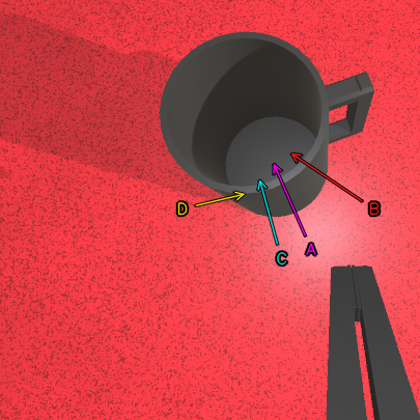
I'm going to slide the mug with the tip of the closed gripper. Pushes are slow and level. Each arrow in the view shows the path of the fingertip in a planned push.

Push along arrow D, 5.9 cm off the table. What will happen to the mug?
It slides, and turns counterclockwise by about 15° (seen from above).
